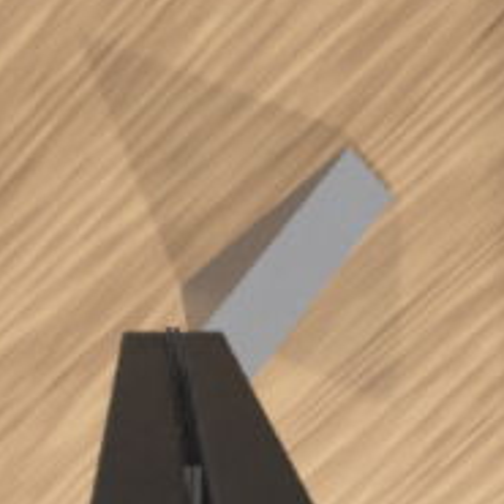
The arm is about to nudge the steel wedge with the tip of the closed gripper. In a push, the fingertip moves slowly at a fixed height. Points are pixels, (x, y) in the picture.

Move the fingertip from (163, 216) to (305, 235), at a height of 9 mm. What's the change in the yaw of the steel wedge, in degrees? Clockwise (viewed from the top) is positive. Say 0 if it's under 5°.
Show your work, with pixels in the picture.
In the picture, it goes mostly right.
The center of mass is at (266, 277). Projected to the push's height, it's at (263, 270).
The push's line passes above the center of mass.
Pushing right, above the center of mass, turns it clockwise.
Answer: 30
